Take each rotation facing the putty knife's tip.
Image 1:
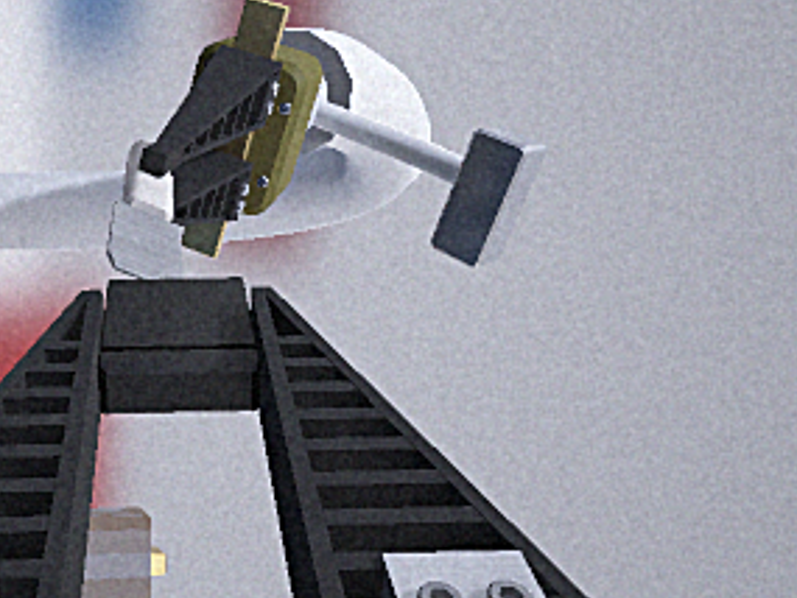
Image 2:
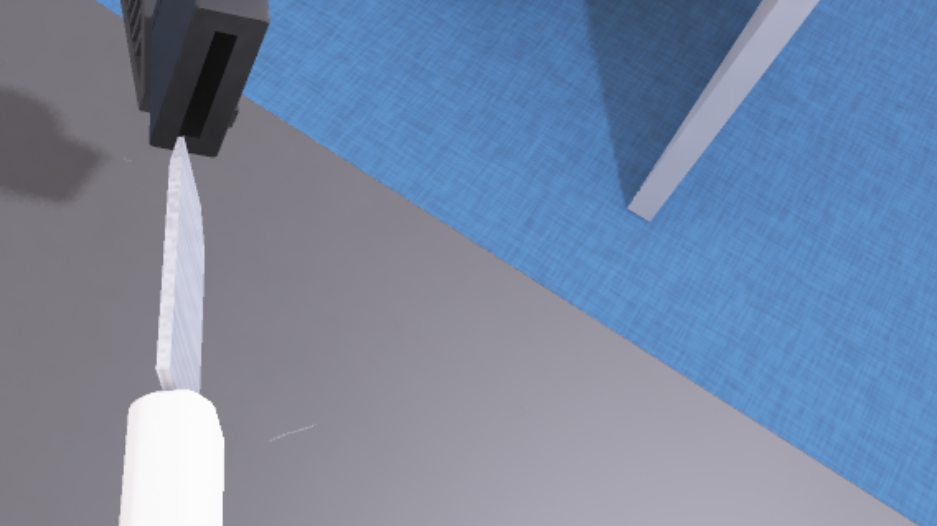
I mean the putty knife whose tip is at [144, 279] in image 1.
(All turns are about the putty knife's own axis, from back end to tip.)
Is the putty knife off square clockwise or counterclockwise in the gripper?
clockwise
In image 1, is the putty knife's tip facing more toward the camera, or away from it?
toward
